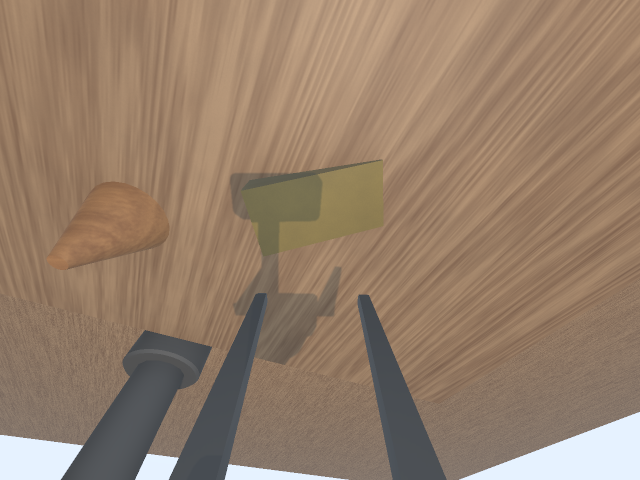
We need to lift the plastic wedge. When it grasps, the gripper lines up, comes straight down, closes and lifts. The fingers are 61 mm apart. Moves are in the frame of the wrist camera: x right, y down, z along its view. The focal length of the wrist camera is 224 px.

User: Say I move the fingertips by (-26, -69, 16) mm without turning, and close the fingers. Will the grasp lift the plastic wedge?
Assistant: No
